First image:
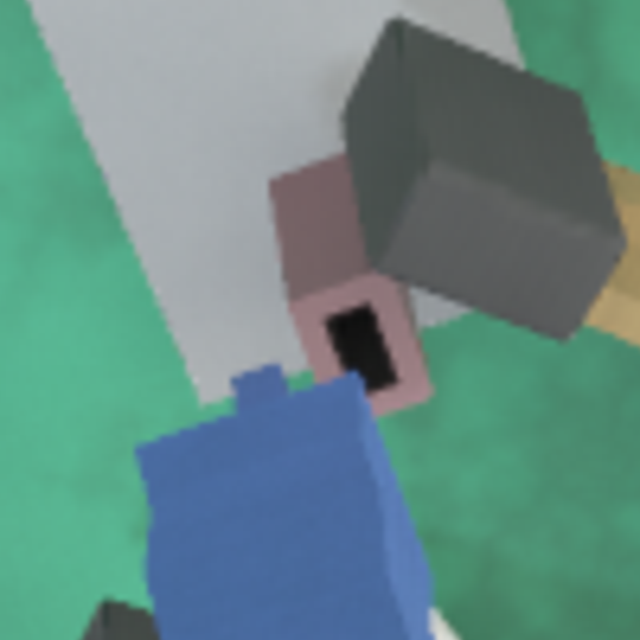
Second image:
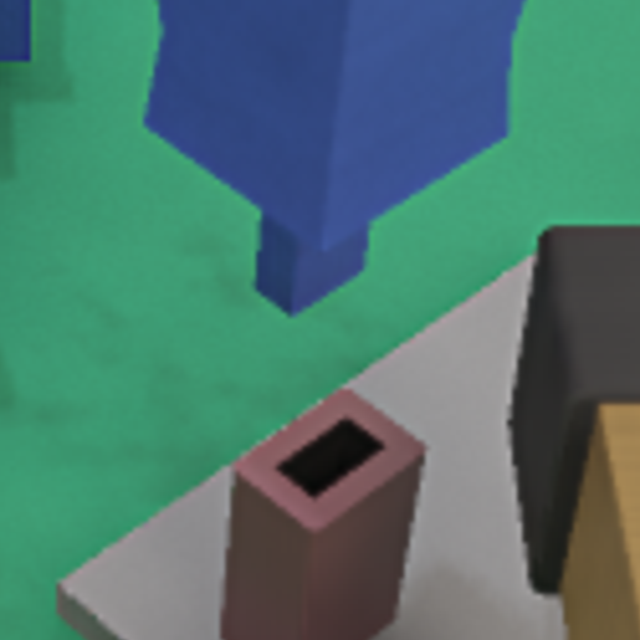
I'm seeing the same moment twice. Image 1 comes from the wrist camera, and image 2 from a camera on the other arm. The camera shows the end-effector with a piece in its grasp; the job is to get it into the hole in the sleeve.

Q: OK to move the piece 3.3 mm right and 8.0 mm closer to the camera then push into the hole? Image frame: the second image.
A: Yes. It's already straight, so go ahead.
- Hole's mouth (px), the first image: [361, 351]
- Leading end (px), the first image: [270, 408]
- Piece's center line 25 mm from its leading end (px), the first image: [297, 588]
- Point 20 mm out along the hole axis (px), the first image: [387, 483]
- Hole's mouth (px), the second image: [330, 456]
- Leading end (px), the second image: [309, 281]
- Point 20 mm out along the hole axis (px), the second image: [356, 266]
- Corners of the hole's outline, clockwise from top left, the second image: [273, 467], [347, 415], [387, 446], [313, 499]
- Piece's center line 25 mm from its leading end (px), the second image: [339, 12]
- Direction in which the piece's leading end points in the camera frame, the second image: [-0.04, 0.69, 0.73]
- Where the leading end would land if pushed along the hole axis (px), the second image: [298, 378]
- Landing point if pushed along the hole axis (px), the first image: [260, 339]
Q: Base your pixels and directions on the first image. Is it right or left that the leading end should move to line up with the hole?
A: Right
